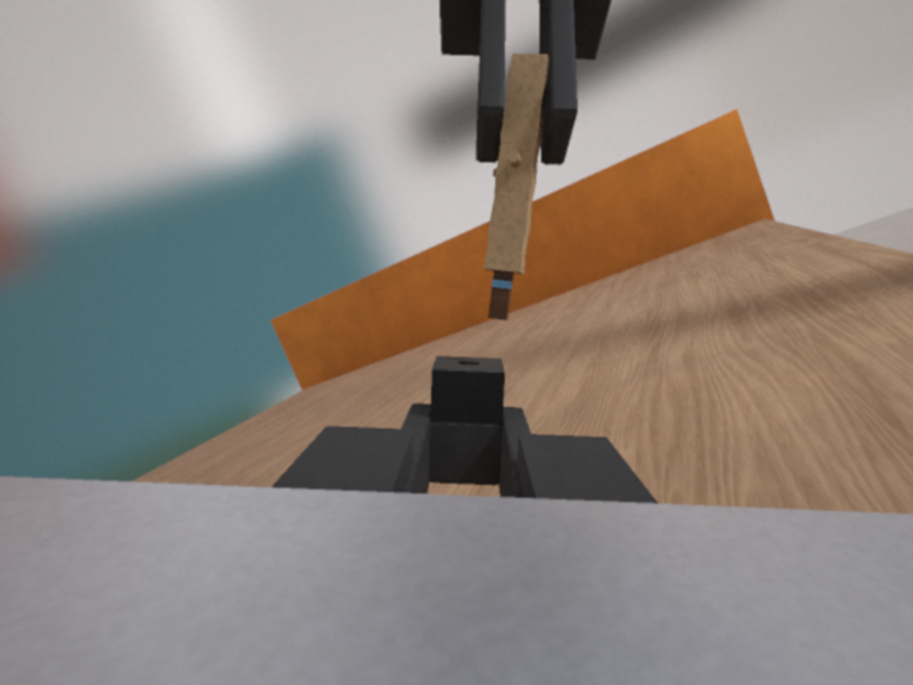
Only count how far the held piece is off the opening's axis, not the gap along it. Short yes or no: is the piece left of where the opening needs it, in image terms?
No

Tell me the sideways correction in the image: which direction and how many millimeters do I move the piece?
Left, 6.7 mm

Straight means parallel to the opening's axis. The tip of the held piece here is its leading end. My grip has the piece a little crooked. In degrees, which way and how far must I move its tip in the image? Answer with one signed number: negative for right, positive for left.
-5°

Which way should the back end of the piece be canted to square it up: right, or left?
It should be canted left.

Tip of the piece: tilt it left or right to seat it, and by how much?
Right by 5°

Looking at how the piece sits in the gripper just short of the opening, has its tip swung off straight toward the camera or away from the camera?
Its tip has swung 6° toward the camera.
